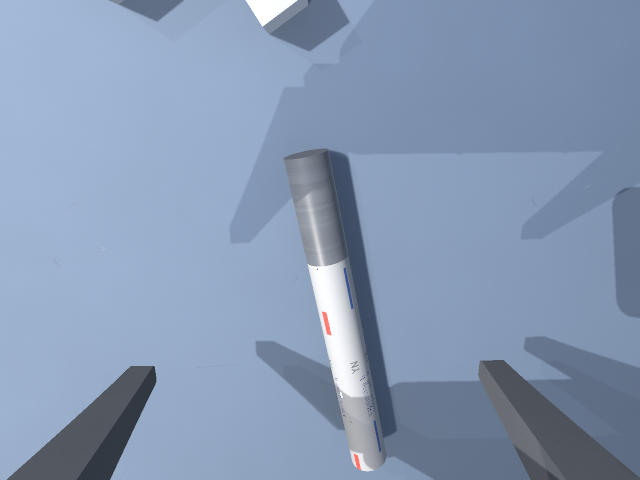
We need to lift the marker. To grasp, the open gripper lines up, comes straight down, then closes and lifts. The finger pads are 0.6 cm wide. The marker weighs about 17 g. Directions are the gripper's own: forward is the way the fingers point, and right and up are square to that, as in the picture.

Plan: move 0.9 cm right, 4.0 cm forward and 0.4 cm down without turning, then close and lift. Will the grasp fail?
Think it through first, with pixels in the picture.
Open fingertips: (214, 318) and (465, 314)
Their height above the table: 0.6 cm
Way in: clear.
The fingers overlap it by 1.0 cm from their tips.
Width at the pads: 1.7 cm
Once gripped, the pads press on it about 10° from head-on.
Weight: about 17 g
Center of mass: (341, 324), 0.3 cm horizontally from the middle of where it's gripped
The pads can hold that.
Answer: No

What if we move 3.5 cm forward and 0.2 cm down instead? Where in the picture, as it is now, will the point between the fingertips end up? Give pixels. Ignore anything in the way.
(317, 319)

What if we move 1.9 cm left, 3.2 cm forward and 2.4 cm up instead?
(264, 261)

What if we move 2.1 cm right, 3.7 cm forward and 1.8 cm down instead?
(369, 351)

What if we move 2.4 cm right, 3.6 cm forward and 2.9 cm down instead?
(374, 374)

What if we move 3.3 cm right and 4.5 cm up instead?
(434, 232)

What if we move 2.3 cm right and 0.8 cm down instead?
(390, 390)

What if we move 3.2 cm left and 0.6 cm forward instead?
(220, 360)
